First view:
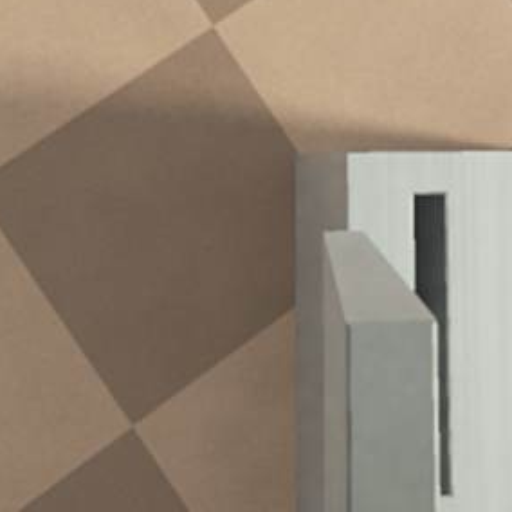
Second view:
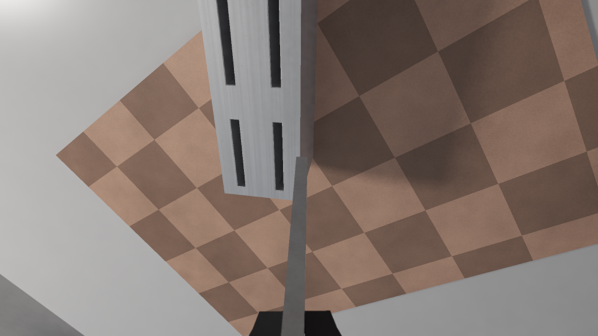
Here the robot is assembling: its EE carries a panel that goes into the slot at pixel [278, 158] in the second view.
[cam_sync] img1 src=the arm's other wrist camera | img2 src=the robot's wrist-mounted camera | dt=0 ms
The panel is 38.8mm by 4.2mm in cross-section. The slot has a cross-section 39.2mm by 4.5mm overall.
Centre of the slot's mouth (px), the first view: [431, 343]
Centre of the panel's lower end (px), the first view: [344, 422]
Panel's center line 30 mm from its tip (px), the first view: [355, 495]
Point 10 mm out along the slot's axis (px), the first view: [450, 354]
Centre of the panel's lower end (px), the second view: [301, 199]
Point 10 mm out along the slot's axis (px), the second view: [273, 168]
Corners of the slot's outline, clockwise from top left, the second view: [272, 122], [281, 123], [283, 191], [275, 190]
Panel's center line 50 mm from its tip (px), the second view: [296, 308]
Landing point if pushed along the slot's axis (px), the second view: [313, 157]
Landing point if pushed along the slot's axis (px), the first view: [296, 367]
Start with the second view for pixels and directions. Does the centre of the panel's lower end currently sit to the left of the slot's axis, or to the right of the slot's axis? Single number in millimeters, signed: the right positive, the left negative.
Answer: 16
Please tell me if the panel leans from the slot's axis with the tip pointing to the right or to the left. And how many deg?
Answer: Left, 8 degrees
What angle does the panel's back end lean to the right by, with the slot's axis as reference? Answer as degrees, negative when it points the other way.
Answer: 8
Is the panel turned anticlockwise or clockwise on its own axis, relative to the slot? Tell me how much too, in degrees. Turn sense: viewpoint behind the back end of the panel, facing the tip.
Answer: 0 degrees
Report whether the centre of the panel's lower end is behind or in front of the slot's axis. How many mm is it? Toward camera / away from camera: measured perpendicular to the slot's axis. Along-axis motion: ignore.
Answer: In front, 8 mm
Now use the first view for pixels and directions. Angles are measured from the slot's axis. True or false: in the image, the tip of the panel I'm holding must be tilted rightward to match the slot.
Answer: False
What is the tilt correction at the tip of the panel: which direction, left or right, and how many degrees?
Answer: Left, 8°
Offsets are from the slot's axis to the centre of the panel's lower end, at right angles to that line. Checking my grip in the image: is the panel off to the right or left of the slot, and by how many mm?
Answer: Left, 18 mm
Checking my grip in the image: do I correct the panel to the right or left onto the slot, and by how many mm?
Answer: Right, 18 mm
